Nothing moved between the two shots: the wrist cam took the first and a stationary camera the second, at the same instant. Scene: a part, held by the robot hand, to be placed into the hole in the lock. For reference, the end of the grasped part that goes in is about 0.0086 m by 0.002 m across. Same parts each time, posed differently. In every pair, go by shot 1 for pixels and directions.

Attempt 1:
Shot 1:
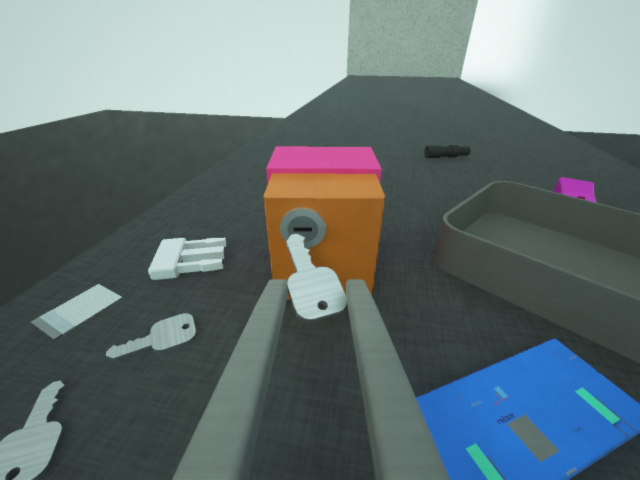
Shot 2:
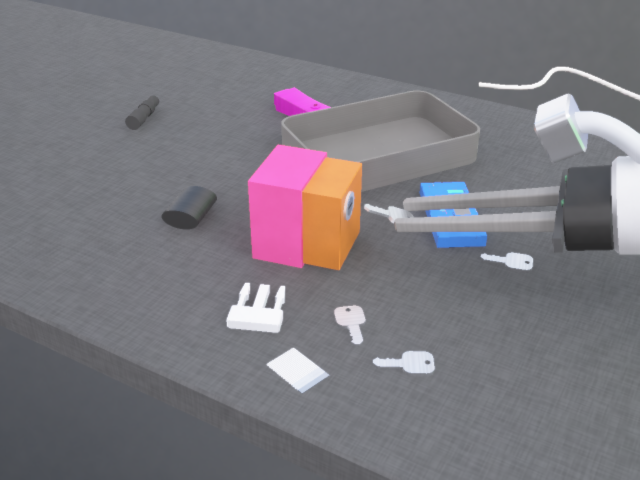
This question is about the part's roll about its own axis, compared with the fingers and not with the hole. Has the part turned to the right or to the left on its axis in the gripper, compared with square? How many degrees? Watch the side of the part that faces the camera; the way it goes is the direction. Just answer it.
9.0° right

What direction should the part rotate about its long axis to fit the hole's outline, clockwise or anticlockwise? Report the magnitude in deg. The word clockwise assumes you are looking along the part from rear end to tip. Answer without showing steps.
5.0° anticlockwise
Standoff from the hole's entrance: 12 mm

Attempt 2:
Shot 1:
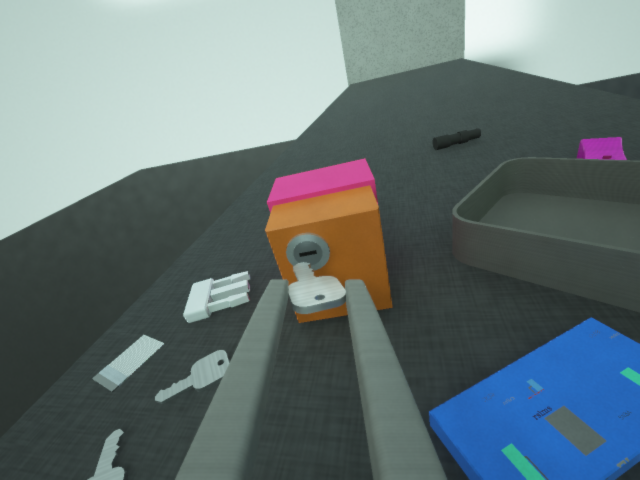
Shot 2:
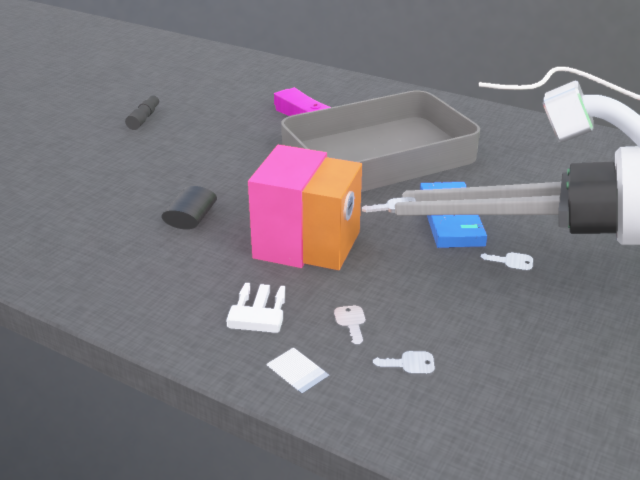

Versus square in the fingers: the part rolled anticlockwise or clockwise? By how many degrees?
6.4° anticlockwise

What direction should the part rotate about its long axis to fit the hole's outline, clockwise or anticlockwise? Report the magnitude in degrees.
8.2° anticlockwise
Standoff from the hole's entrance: 10 mm

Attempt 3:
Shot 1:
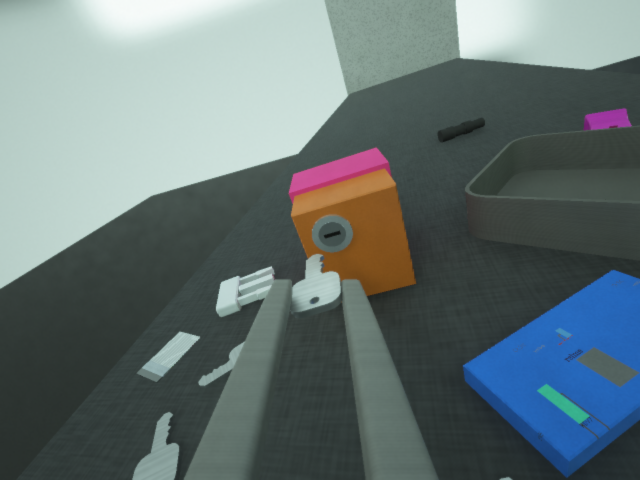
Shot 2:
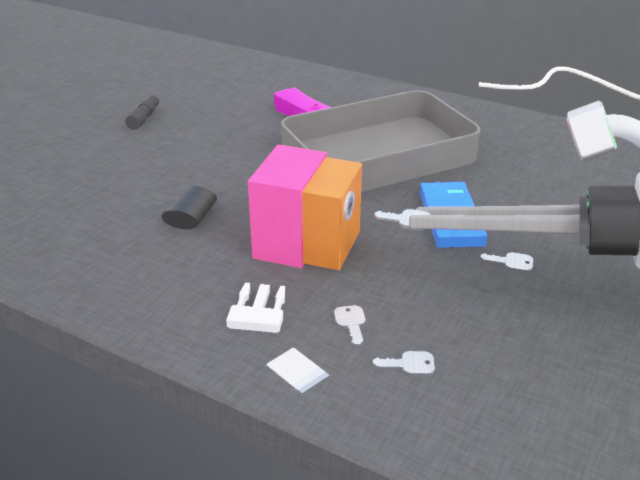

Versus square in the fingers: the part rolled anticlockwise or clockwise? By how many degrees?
20.4° anticlockwise

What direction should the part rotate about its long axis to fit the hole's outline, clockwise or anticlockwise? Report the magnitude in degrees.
2.5° clockwise
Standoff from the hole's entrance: 21 mm

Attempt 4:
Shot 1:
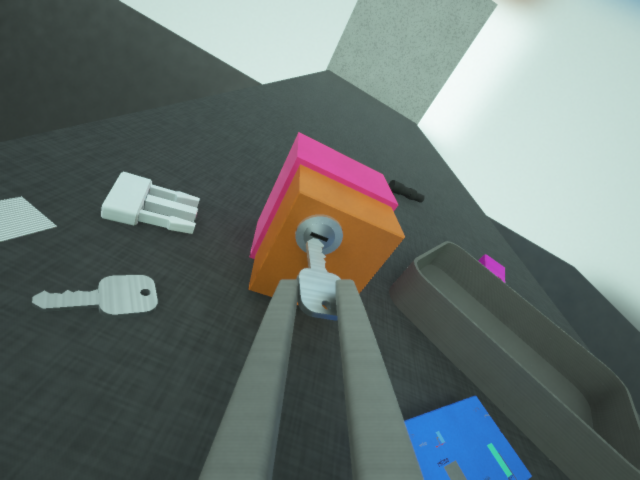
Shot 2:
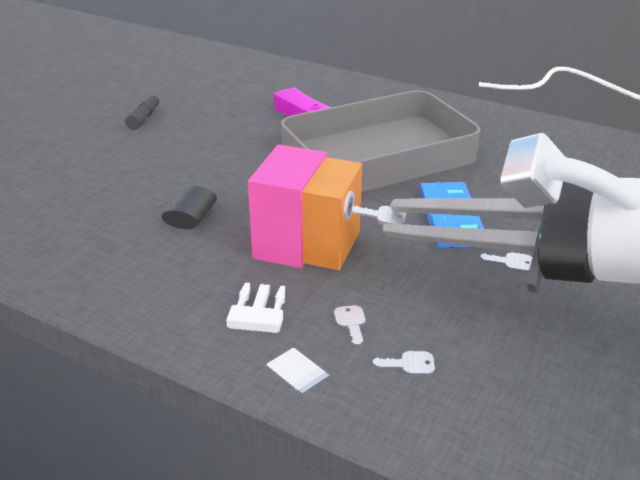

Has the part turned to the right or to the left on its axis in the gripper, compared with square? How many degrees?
26.0° right

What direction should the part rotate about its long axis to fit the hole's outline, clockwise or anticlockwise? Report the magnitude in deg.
1.7° clockwise
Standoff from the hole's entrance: 2 mm
